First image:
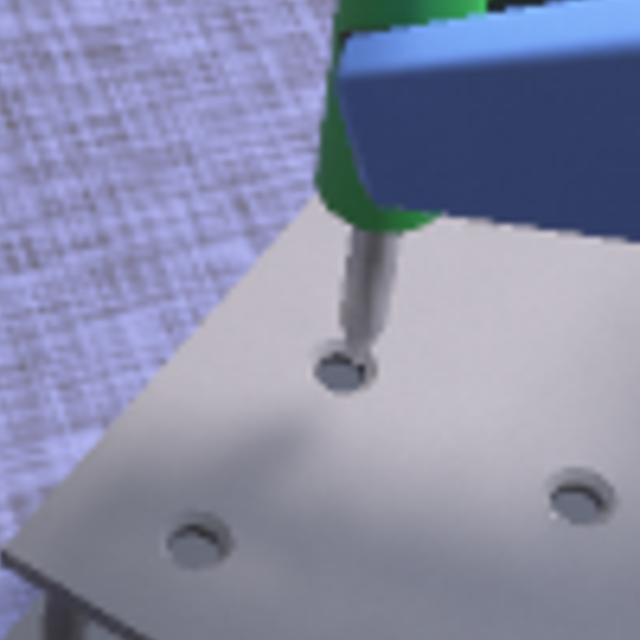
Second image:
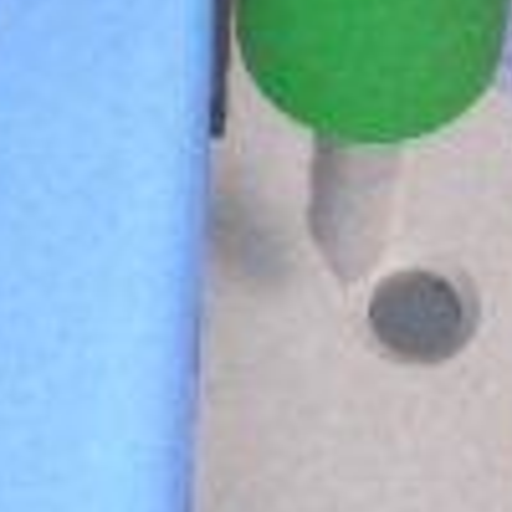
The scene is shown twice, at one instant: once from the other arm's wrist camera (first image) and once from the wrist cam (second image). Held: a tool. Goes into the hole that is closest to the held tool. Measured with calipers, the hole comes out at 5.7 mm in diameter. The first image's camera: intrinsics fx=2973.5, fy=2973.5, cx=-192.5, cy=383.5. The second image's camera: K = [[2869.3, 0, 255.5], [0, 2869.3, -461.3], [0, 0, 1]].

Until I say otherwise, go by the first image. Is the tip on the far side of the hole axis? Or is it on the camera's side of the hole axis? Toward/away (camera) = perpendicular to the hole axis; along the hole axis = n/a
Camera's side
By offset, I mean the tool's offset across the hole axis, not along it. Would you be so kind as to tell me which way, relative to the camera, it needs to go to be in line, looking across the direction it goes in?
Away from the camera
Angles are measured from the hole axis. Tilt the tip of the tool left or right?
Left
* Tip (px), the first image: [356, 364]
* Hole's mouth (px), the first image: [341, 366]
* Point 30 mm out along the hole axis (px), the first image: [379, 184]
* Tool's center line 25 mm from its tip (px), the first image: [379, 209]
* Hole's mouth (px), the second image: [415, 304]
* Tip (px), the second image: [347, 283]
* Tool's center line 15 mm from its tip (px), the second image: [358, 158]
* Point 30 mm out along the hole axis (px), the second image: [448, 67]
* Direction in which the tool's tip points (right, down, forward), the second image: [-0.01, 0.65, 0.76]
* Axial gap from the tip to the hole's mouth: 6 mm
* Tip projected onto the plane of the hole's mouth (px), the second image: [343, 326]
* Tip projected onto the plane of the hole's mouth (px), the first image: [349, 399]
